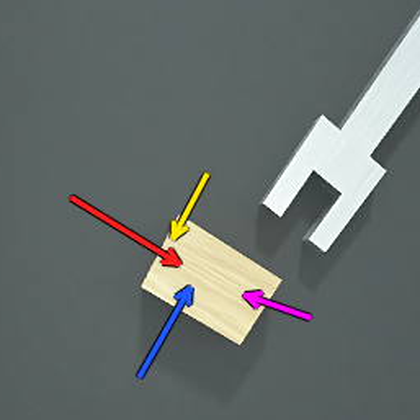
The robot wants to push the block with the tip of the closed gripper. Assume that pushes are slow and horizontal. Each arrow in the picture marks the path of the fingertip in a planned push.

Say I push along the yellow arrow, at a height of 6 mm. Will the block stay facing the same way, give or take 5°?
No.
